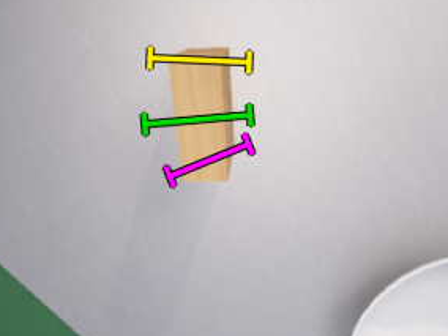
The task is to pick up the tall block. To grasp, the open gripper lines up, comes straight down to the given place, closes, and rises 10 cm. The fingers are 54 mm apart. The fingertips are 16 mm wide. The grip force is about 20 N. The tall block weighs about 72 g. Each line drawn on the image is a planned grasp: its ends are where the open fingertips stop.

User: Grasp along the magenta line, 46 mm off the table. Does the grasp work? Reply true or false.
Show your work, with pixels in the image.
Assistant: Open fingertips: (169, 176) and (248, 144)
Way in: clear.
The fingers overlap it by 40 mm from their tips.
Width at the pads: 28 mm
Once gripped, the pads press on it about 10° from head-on.
Weight: about 72 g
Center of mass: (207, 110), 25 mm horizontally from the middle of where it's gripped
The pads can hold that.
Answer: true
